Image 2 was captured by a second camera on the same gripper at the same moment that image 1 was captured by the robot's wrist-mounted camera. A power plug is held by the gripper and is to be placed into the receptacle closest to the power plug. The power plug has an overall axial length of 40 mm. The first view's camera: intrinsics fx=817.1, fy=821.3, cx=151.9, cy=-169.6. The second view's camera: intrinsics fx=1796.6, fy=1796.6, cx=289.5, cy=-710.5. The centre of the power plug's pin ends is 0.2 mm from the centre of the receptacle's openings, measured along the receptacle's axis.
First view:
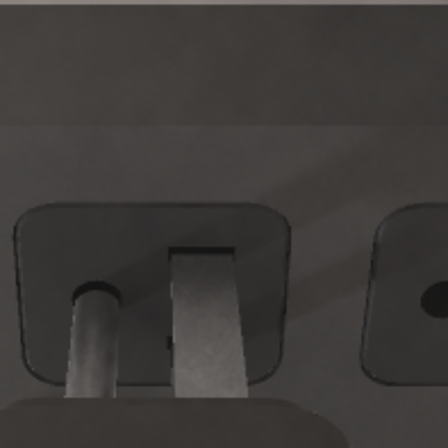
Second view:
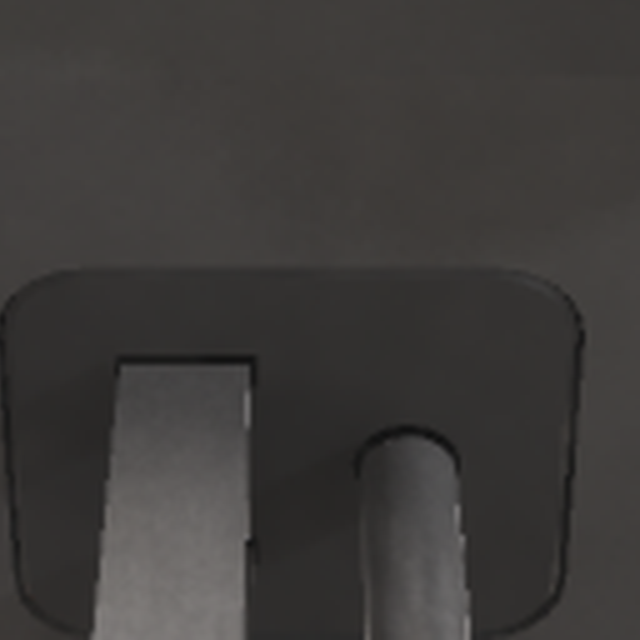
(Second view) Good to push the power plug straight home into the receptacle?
Yes. It's lined up and straight, so guide it straight in.
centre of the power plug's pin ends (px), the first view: x=152, y=303
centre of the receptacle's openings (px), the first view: x=152, y=299
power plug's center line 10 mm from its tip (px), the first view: x=152, y=397
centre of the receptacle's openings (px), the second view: x=290, y=463
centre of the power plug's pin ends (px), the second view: x=289, y=462
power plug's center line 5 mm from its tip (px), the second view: x=289, y=563
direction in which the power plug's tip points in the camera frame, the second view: [0.00, -0.35, 0.94]
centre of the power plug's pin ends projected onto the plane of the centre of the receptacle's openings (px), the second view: x=289, y=459
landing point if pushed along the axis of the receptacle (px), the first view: x=152, y=301
